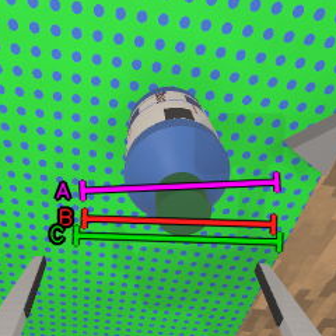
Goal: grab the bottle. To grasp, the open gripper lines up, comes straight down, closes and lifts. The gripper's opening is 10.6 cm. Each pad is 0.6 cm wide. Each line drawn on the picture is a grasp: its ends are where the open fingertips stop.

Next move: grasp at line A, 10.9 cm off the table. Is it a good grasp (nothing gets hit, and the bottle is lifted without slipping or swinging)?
Yes.
